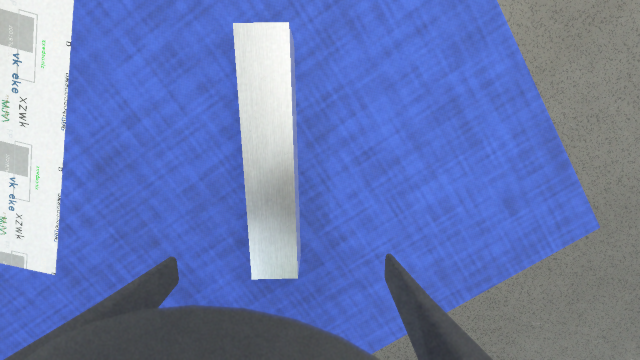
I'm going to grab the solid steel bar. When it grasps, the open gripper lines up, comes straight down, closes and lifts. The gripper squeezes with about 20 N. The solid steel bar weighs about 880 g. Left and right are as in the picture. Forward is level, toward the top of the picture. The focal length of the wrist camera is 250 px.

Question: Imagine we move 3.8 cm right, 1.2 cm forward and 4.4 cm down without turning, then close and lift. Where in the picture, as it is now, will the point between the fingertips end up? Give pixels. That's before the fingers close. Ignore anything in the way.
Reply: (347, 215)

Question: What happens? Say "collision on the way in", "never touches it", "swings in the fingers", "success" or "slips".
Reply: collision on the way in
